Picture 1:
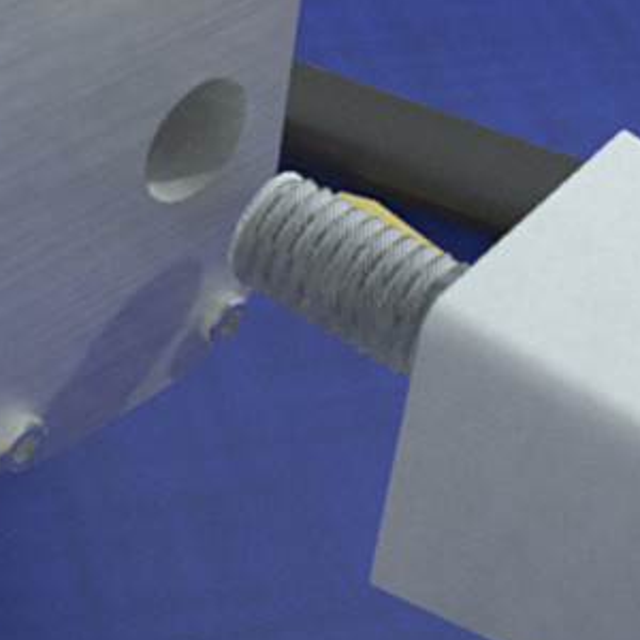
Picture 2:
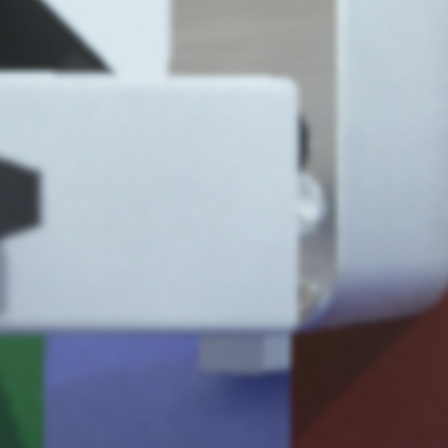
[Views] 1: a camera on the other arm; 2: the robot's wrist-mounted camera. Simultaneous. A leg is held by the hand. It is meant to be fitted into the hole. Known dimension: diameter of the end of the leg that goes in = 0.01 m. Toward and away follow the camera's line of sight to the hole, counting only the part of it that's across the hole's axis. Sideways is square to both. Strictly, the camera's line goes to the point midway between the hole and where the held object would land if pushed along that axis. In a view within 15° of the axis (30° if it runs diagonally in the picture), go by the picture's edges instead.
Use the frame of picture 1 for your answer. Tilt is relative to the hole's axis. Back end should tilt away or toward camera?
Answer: toward

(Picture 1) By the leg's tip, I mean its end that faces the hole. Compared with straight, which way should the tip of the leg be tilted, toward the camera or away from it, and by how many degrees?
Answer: Away from the camera, 5°

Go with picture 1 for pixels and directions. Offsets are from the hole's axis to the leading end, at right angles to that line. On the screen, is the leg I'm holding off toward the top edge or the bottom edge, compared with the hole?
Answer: bottom

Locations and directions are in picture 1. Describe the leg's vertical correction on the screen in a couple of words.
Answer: Move it up

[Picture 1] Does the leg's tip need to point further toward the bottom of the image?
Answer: No

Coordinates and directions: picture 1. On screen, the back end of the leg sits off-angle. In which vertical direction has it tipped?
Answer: Up

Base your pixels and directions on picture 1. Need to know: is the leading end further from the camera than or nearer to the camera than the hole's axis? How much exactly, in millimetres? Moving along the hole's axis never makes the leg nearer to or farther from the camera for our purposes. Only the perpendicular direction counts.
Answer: 10.0 mm further

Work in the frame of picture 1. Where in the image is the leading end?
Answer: [264, 225]

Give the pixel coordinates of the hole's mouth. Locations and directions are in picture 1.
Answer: [196, 140]

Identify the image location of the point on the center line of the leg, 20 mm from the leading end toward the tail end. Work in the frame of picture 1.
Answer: [478, 345]

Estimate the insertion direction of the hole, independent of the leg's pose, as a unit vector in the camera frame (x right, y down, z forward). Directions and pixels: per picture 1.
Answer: [-0.69, -0.48, 0.54]

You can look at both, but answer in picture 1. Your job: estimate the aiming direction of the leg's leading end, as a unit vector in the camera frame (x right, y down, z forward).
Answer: [-0.77, -0.43, 0.47]

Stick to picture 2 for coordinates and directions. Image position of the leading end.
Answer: [293, 207]

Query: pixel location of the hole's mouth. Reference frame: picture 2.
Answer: [280, 144]

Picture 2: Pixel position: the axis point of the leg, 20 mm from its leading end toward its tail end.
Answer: [202, 206]

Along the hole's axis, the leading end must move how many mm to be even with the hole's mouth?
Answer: 3.4 mm

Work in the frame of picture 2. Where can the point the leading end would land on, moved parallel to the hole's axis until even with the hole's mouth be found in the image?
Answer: [309, 208]

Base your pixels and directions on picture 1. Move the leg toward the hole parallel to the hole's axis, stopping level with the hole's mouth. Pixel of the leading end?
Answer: [233, 204]
